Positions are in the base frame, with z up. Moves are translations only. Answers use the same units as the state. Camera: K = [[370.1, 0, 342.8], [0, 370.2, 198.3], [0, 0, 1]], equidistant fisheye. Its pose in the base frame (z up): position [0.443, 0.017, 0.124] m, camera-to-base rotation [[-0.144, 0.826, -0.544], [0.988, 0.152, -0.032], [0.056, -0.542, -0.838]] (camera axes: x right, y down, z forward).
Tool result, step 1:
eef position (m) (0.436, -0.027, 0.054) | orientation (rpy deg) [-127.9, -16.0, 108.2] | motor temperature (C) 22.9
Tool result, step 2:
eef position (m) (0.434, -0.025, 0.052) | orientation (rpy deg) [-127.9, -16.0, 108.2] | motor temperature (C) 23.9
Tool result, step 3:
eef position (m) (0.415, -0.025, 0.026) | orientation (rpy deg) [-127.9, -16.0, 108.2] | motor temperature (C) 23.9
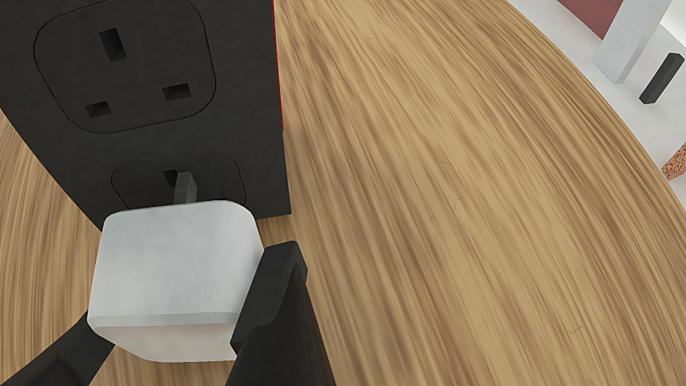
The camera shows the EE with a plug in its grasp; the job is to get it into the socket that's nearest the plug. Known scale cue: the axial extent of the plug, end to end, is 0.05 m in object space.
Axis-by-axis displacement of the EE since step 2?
(-0.019, 0.000, -0.026)
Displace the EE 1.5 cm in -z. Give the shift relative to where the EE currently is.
(0.000, 0.000, -0.015)
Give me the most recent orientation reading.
[-127.9, -16.0, 108.2]
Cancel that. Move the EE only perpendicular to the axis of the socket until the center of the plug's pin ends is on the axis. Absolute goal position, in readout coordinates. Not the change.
(0.417, -0.030, 0.026)
